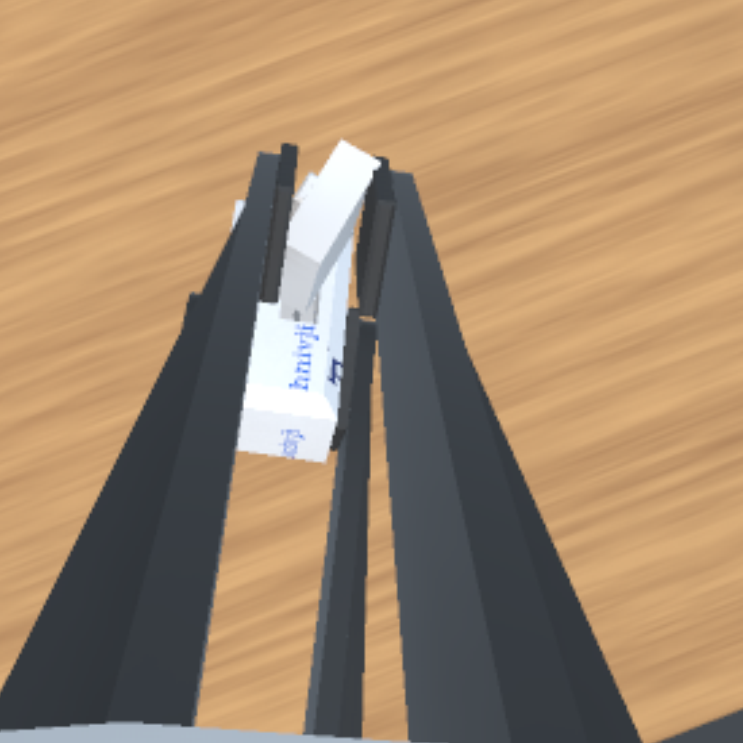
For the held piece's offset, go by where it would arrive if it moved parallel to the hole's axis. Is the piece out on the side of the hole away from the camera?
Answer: No

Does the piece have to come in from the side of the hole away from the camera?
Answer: No

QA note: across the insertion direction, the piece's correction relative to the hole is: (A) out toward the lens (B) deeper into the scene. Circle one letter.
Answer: B

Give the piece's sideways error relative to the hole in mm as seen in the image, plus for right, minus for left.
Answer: +1 mm

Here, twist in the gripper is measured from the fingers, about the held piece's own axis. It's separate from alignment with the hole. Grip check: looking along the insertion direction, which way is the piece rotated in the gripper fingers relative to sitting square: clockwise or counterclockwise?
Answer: Clockwise

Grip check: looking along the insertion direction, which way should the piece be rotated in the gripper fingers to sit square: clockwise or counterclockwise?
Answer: Counterclockwise

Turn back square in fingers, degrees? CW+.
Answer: -22.9°

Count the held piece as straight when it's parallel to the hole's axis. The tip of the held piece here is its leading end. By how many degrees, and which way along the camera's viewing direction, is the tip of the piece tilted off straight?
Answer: 17.3° away from the camera

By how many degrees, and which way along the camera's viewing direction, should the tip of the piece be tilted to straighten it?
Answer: 17.3° toward the camera

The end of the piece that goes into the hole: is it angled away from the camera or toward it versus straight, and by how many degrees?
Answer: Away from the camera, 17.3°

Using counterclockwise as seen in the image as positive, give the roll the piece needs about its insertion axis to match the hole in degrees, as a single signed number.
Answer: 22.9
